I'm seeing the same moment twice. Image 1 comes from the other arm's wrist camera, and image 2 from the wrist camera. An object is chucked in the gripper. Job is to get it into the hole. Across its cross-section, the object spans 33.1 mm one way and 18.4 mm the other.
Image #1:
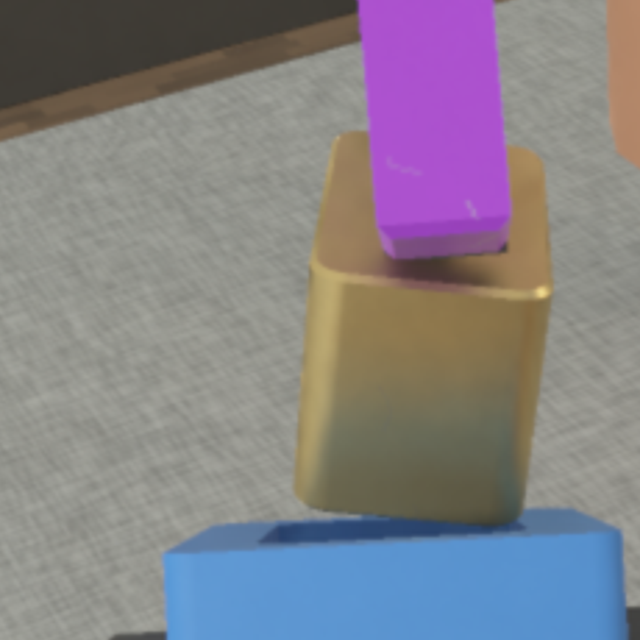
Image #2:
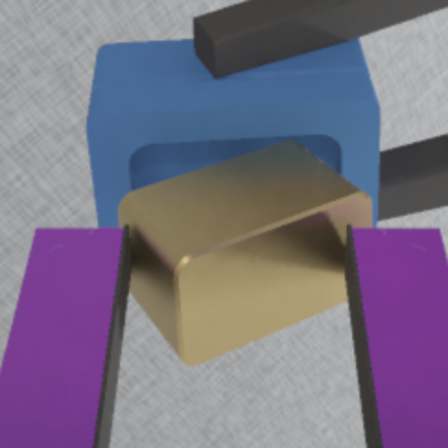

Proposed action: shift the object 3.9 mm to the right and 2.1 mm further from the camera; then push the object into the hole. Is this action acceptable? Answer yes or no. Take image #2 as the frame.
No. Tilt the object's back end 27° to the left and 8° further from the camera, pivoting on its leading end. Then make that move, and push it straight in.
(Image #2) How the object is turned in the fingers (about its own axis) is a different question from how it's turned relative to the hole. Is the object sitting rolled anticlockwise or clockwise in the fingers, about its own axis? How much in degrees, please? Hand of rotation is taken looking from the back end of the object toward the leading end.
3° anticlockwise
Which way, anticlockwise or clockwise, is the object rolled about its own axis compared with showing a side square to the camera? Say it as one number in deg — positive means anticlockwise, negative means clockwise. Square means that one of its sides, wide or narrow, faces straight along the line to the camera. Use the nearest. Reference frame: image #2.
-35
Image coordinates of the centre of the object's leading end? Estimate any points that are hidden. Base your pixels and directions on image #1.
(412, 426)
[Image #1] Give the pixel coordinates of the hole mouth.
(392, 527)
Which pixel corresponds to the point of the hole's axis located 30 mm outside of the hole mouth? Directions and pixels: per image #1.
(375, 165)
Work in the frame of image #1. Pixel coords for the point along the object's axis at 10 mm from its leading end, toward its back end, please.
(424, 319)
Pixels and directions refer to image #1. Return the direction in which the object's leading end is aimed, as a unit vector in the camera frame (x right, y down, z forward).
[-0.10, 0.88, 0.47]
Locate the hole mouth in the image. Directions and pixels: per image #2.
(237, 189)
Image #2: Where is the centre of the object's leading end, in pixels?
(214, 213)
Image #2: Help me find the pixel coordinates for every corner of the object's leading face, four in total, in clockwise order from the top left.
(118, 196), (297, 138), (300, 228), (127, 293)
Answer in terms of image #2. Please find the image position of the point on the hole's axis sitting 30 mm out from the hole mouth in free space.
(247, 325)
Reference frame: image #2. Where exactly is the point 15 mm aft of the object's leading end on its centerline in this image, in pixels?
(262, 260)
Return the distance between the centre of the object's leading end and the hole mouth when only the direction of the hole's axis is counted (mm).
8.3
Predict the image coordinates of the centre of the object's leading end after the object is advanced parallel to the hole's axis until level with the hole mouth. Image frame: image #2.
(213, 180)
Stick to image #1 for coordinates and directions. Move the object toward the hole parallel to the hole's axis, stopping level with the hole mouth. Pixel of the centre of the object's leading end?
(417, 523)
